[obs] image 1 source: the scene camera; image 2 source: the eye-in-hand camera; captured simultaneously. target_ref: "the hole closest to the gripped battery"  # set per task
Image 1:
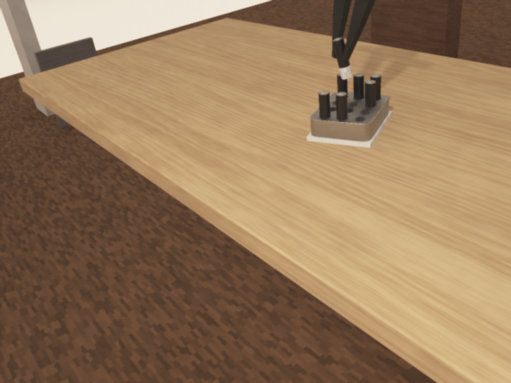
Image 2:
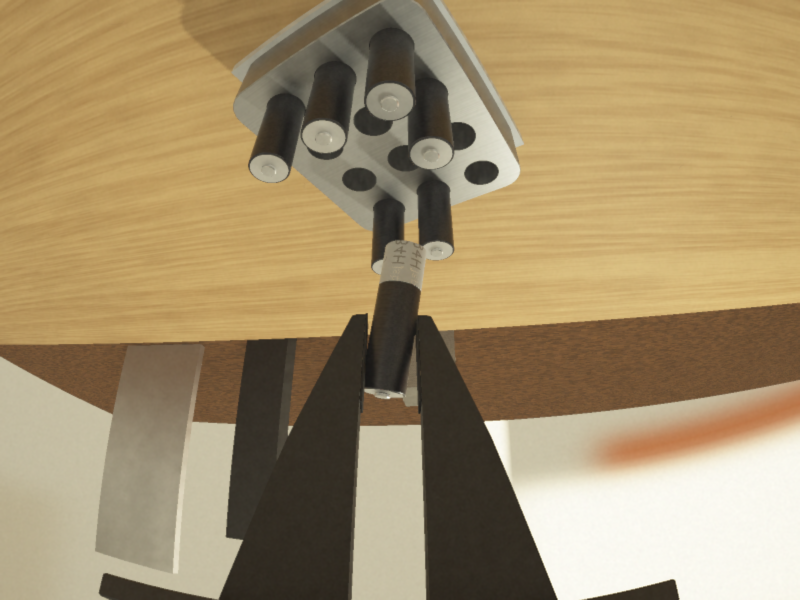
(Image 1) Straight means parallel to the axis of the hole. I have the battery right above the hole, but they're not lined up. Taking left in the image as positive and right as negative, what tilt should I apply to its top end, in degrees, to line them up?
-12°
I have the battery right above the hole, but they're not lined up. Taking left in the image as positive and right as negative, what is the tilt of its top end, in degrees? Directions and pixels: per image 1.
12°
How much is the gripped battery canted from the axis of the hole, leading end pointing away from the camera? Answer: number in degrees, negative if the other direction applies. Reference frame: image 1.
-1
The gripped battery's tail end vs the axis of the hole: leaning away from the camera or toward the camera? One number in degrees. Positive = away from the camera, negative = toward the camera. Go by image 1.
1
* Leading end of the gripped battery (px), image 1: (347, 77)
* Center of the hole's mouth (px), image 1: (348, 110)
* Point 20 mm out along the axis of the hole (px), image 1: (347, 96)
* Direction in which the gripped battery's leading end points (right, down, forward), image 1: [0.31, 0.84, 0.45]
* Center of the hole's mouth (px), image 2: (405, 158)
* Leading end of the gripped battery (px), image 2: (406, 249)
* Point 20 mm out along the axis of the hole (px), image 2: (406, 194)
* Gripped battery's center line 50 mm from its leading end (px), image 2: (382, 393)
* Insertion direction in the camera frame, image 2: [0.00, -0.88, 0.48]
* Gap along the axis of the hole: 46 mm
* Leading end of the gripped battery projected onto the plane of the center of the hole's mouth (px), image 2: (405, 158)
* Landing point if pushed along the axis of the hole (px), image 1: (348, 110)
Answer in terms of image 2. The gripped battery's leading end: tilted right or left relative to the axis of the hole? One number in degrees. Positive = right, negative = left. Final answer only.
9
